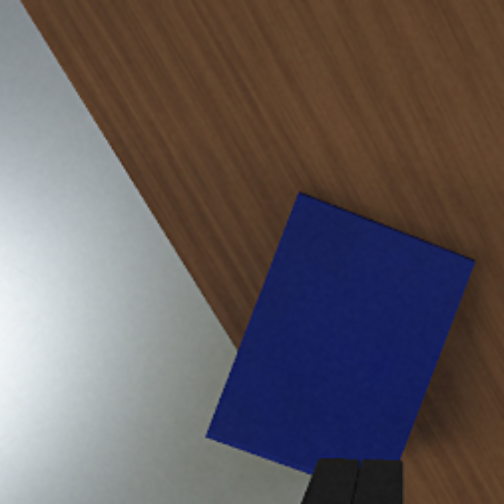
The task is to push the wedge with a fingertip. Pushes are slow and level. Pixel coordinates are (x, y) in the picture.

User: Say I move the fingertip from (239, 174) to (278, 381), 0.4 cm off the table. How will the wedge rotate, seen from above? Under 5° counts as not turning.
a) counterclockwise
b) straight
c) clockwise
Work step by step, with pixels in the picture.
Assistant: In the picture, it goes mostly down.
The center of mass is at (332, 370). Projected to the push's height, it's at (334, 364).
The push's line passes left of the center of mass.
Pushing down, left of the center of mass, turns it counterclockwise.
Answer: a
